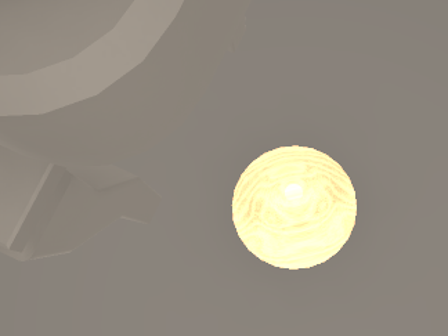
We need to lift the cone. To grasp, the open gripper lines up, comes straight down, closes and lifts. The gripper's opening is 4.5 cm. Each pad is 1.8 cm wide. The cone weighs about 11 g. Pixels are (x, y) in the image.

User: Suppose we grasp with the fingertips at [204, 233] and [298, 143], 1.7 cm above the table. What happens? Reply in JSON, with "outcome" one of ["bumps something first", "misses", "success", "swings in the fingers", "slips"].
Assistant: {"outcome": "slips"}
